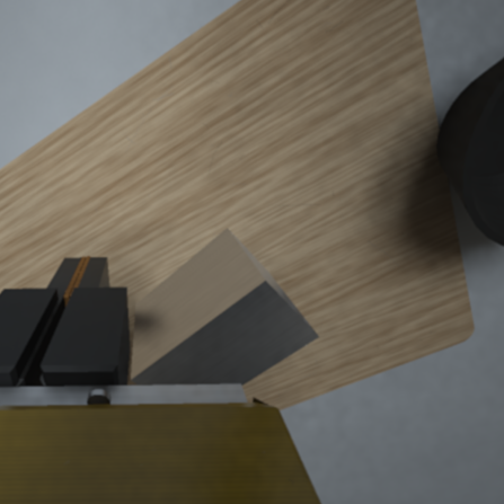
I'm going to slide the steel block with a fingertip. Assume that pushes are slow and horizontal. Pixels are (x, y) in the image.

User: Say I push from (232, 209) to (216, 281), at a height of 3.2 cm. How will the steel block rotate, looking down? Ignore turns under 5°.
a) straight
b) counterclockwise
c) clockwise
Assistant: c
